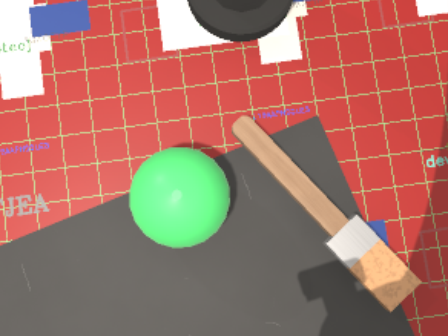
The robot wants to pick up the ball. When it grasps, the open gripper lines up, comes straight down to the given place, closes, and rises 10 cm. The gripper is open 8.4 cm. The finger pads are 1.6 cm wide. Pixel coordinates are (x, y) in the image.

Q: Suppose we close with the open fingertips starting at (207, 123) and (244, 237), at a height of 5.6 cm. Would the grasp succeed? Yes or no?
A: No
